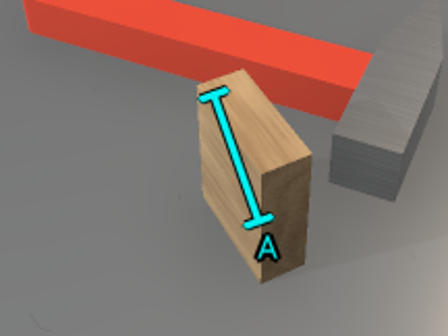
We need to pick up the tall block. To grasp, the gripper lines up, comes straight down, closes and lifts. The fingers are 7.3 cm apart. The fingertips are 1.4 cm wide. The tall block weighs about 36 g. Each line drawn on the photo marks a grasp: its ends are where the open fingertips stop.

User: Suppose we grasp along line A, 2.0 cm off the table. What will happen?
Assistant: A finger hits the tall block on the way in.
